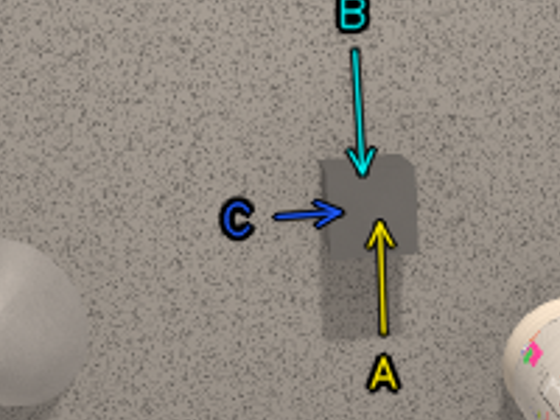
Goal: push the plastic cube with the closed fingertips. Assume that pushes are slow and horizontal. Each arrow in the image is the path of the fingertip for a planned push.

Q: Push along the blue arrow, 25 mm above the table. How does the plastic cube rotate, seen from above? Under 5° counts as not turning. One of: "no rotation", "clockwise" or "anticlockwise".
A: no rotation
